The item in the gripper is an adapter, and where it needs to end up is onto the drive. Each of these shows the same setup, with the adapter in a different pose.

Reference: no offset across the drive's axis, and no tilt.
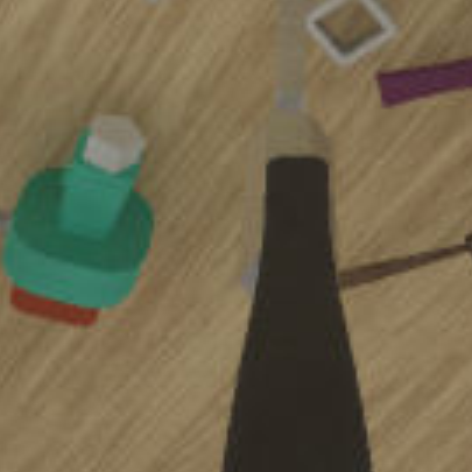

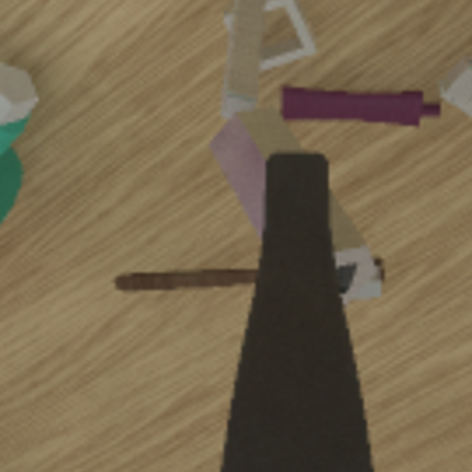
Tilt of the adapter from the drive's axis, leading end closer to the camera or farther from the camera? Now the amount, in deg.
4.9° closer

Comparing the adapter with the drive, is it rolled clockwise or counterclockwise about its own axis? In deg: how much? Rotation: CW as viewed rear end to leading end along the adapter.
3.2° counterclockwise

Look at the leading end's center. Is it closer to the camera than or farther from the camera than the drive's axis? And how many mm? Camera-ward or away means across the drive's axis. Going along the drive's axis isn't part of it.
2.9 mm closer

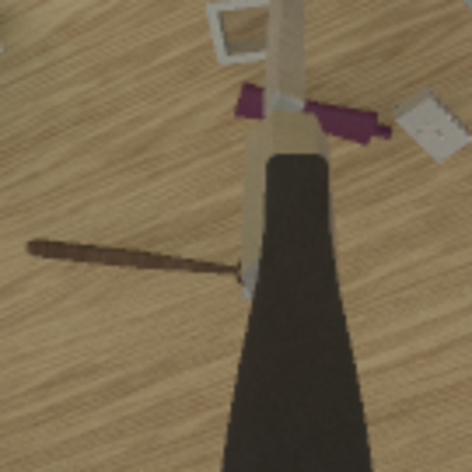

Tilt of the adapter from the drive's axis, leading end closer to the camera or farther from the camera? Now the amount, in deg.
0.6° closer

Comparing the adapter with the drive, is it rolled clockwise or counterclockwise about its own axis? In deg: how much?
19.4° counterclockwise

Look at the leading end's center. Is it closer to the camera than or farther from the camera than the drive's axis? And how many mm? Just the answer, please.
1.2 mm closer

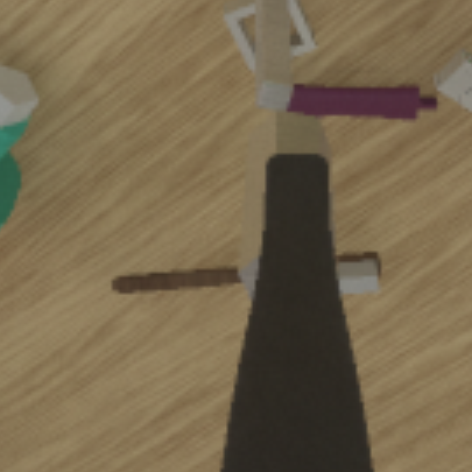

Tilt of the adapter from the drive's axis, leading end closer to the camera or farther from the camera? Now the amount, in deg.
0.3° closer

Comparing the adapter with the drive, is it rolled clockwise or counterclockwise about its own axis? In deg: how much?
3.5° counterclockwise

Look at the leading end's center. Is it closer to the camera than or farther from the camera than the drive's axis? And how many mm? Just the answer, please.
0.9 mm farther

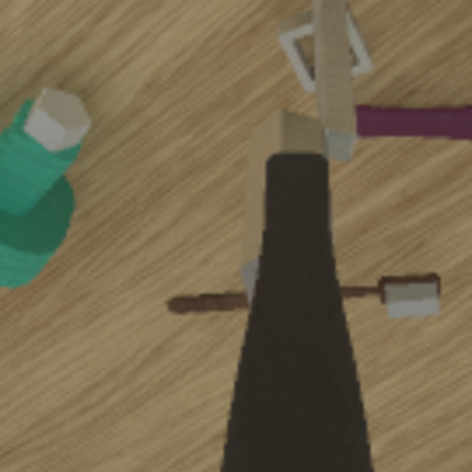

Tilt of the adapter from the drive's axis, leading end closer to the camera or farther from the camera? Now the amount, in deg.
0.0°

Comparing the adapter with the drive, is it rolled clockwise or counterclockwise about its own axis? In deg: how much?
5.5° clockwise

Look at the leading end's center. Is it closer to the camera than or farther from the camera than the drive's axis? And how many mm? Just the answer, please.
1.9 mm closer

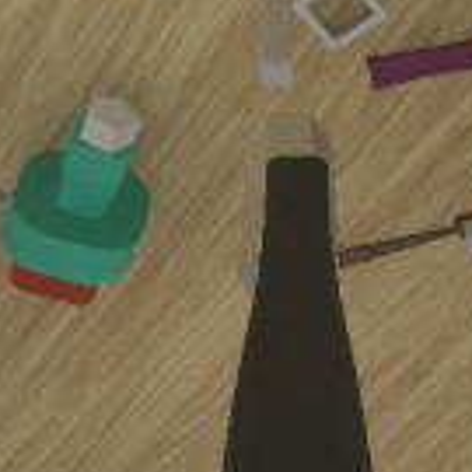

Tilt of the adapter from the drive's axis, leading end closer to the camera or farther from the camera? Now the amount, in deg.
0.0°

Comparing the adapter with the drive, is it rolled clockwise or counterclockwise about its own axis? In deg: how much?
0.0°

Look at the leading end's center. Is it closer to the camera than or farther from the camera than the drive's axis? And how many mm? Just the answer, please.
0.3 mm farther

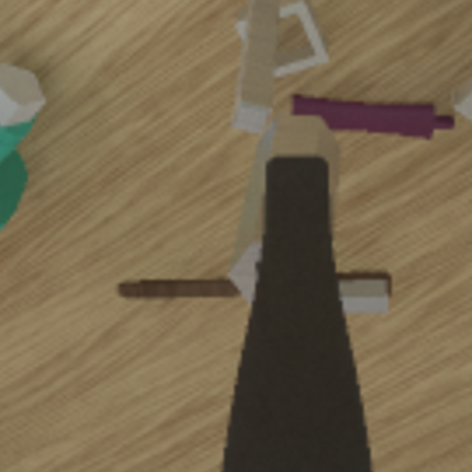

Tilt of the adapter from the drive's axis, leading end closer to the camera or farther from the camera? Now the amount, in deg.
1.0° farther

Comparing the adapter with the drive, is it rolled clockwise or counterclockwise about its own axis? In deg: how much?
16.8° counterclockwise

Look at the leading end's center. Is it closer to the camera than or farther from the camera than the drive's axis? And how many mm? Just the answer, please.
2.3 mm farther

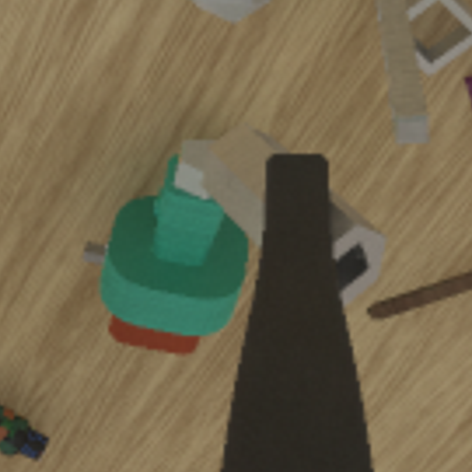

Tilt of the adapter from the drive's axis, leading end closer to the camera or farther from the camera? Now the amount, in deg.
2.0° farther

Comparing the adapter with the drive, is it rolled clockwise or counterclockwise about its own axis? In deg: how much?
12.8° counterclockwise

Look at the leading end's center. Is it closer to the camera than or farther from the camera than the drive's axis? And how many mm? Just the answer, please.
0.3 mm farther
